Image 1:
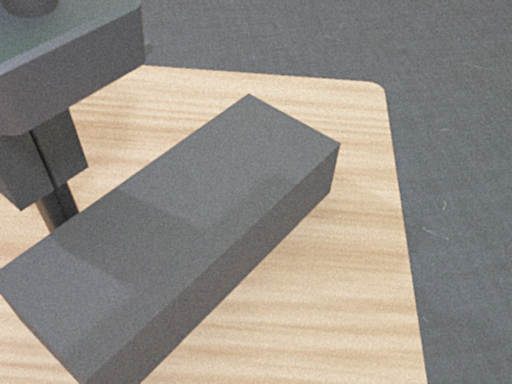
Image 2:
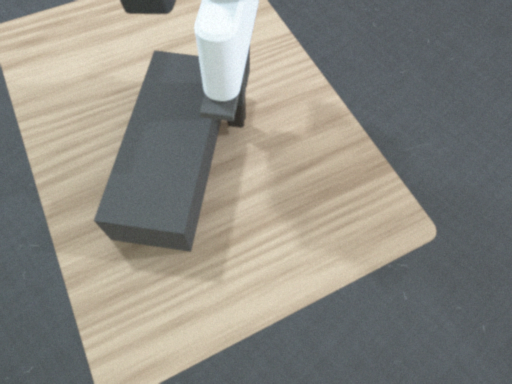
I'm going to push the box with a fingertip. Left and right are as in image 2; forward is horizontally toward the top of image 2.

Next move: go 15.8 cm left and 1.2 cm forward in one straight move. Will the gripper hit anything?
Yes.
